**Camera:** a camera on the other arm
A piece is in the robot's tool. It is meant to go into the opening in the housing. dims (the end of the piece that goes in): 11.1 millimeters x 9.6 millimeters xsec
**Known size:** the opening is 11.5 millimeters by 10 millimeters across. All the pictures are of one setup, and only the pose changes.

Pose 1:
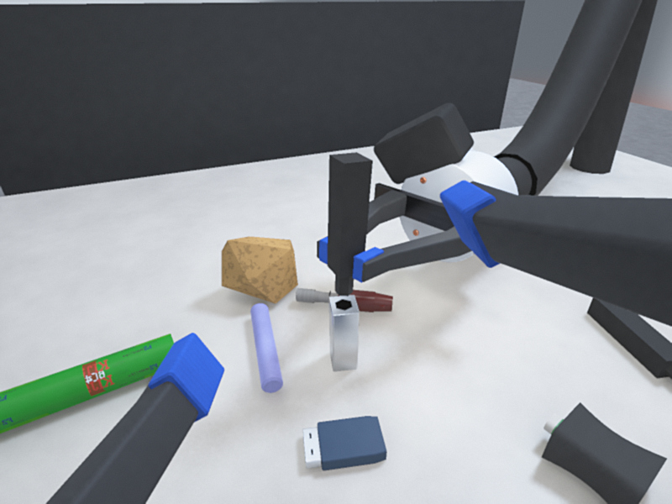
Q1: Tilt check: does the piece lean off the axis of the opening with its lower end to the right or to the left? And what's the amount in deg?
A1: 2° left
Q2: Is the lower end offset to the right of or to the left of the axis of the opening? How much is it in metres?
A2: 0.0000 m
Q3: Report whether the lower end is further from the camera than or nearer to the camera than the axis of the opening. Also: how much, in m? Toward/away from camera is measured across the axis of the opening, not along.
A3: 0.0001 m nearer

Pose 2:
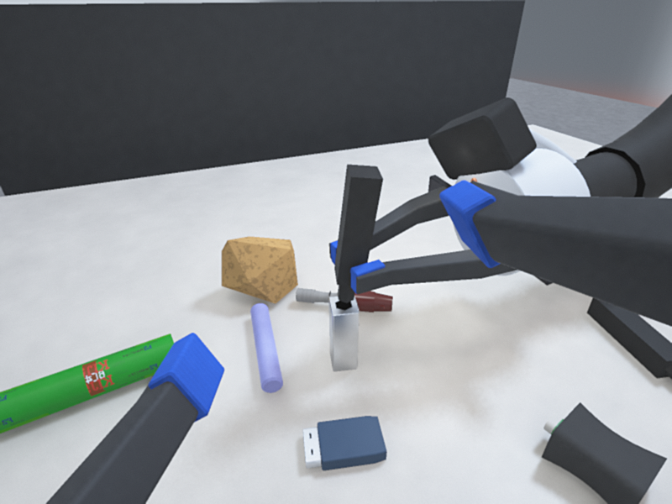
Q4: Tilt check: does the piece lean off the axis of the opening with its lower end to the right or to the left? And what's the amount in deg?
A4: 6° left
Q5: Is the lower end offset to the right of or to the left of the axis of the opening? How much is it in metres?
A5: 0.0010 m right
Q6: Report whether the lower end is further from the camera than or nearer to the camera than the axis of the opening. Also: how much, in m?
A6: 0.0011 m further

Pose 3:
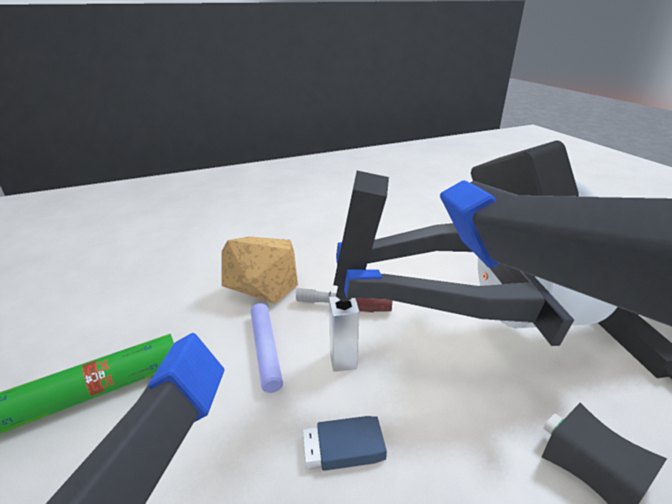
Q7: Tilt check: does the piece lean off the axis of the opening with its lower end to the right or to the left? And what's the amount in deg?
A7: 9° left
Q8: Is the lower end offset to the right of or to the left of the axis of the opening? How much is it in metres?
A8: 0.0001 m right
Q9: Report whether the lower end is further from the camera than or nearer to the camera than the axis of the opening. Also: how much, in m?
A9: 0.0001 m further

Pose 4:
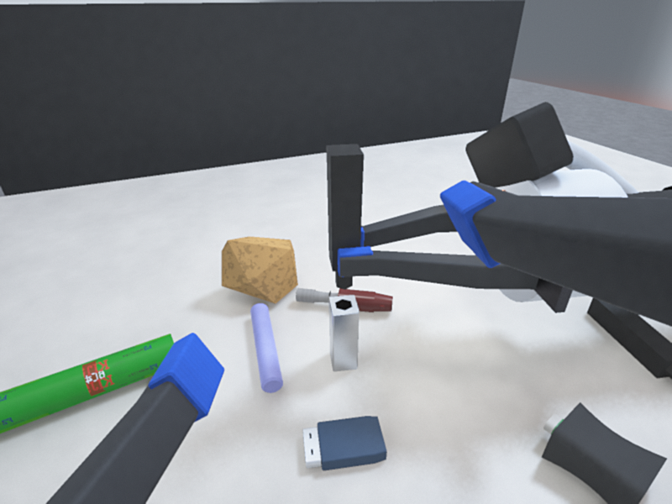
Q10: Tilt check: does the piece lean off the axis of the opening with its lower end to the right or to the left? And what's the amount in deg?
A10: 0°
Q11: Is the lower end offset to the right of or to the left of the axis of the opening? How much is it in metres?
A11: 0.0000 m
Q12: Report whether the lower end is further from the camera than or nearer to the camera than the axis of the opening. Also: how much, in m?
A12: 0.0000 m

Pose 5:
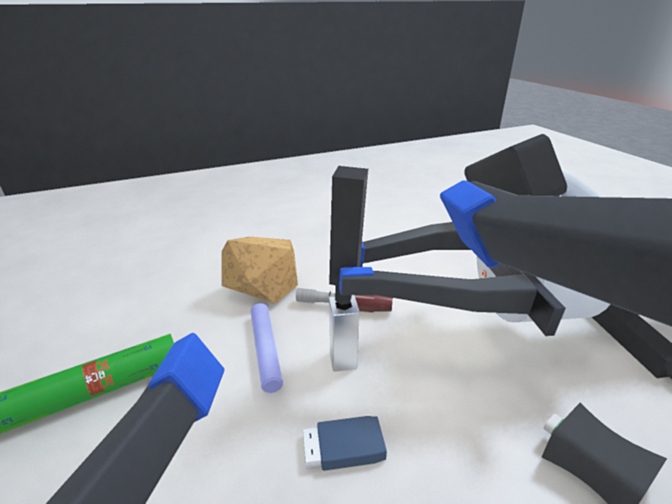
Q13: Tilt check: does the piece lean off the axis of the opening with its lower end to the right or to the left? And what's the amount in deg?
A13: 2° left
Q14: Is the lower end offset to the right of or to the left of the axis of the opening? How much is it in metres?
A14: 0.0003 m left
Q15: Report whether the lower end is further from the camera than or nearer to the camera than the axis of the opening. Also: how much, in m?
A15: 0.0015 m further

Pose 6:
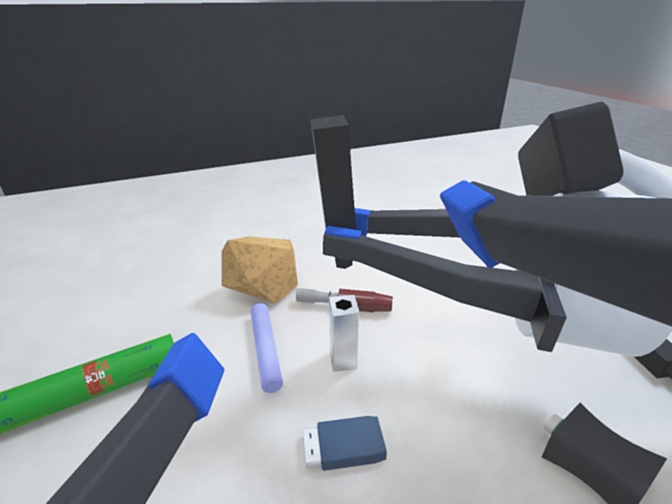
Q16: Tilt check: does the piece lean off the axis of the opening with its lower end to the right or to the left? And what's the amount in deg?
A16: 5° right
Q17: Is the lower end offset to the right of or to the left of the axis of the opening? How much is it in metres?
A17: 0.0000 m
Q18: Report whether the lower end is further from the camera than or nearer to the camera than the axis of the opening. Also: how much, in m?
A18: 0.0001 m nearer

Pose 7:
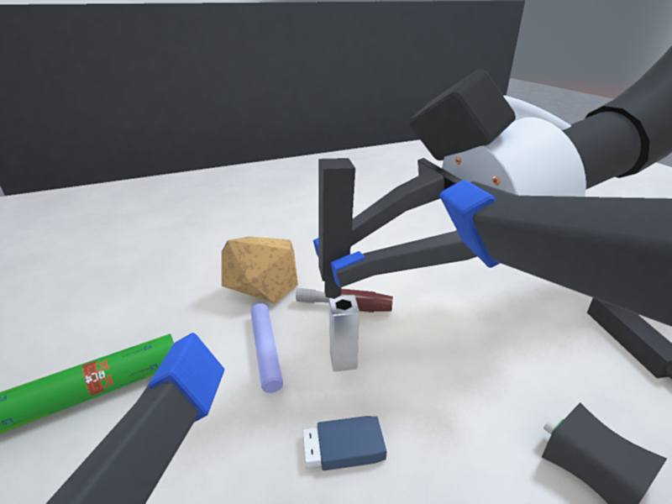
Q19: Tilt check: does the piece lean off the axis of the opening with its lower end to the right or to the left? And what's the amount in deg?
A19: 2° left
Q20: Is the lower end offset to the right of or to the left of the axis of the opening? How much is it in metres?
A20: 0.0067 m left
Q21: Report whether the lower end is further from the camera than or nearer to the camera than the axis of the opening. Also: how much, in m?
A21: 0.0011 m further

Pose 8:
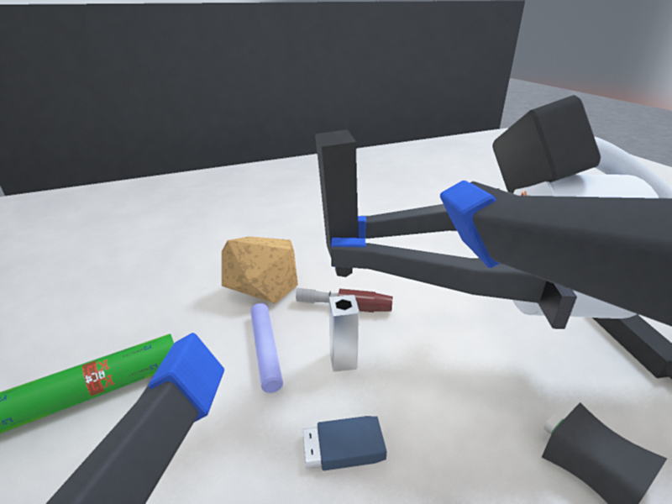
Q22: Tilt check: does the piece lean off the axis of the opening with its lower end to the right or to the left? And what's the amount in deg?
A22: 3° right
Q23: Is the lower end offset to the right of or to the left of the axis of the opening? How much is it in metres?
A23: 0.0000 m
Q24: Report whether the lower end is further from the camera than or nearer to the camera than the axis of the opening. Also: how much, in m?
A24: 0.0016 m further
